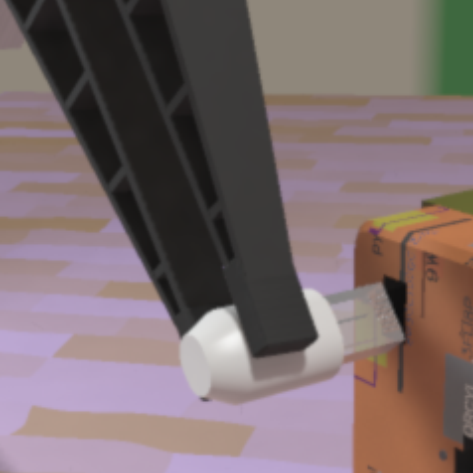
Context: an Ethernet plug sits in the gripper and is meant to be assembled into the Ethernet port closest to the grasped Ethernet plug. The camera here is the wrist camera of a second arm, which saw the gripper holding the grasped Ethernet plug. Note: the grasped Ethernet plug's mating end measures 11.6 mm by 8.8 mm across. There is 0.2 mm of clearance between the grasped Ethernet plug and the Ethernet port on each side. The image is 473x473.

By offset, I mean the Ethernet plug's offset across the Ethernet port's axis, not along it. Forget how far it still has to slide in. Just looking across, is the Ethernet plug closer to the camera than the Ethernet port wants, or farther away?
farther away
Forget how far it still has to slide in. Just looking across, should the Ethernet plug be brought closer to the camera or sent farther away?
closer
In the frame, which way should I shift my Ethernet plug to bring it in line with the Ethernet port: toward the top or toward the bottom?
top
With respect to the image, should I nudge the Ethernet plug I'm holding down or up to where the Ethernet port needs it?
up
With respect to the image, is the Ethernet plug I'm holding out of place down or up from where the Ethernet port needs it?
down
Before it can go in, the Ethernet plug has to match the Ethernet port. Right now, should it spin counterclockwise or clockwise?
clockwise
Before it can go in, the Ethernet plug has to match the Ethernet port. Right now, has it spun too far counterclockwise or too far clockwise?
counterclockwise
